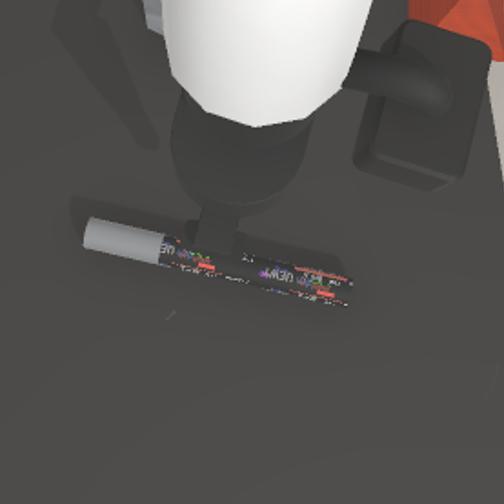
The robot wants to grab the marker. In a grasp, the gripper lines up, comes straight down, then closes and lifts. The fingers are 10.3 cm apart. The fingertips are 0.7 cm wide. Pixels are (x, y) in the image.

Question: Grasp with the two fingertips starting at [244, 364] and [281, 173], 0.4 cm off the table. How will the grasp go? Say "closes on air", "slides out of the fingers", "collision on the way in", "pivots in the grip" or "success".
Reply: success
